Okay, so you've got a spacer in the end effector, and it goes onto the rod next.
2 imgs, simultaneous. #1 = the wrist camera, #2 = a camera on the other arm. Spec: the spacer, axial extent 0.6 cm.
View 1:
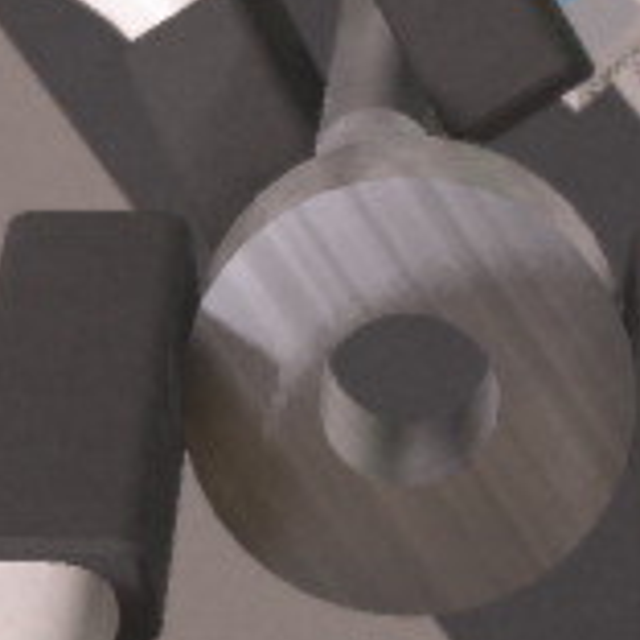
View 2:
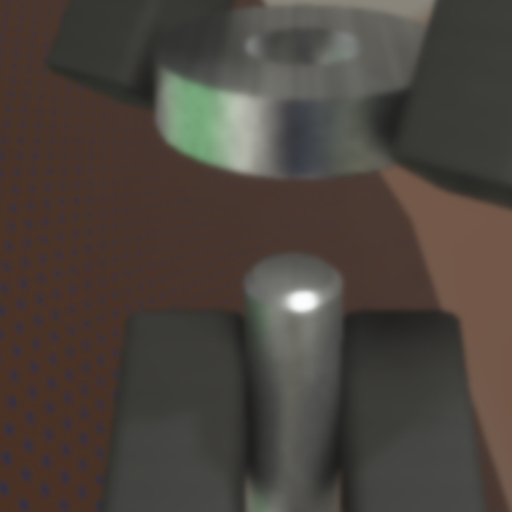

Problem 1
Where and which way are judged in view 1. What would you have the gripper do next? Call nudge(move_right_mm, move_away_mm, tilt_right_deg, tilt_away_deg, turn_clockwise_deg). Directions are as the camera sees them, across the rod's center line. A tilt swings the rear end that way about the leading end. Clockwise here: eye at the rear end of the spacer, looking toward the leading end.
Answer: nudge(-2.7, -5.5, 0, 0, 0)
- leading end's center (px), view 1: [409, 342]
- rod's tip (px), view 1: [374, 172]
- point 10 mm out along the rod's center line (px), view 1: [369, 238]
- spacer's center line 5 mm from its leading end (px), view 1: [408, 386]
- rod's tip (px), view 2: [293, 273]
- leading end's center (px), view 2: [304, 116]
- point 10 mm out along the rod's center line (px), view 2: [293, 164]
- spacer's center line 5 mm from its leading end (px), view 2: [304, 62]
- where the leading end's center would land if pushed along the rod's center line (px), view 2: [304, 238]
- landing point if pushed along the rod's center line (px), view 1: [411, 253]
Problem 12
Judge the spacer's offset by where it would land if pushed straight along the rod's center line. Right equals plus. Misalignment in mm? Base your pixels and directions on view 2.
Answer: 1 mm
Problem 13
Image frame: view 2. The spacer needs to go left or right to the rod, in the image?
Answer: Left
